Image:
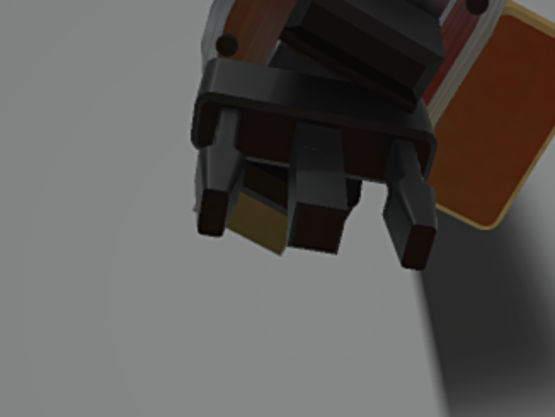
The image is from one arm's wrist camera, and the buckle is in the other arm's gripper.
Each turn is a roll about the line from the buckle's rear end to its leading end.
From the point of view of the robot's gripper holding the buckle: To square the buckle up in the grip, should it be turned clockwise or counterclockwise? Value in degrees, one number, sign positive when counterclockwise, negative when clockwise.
16.8
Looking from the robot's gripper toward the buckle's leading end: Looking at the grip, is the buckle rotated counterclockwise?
No
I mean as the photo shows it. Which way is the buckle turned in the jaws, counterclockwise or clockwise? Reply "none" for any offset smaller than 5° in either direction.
Counterclockwise
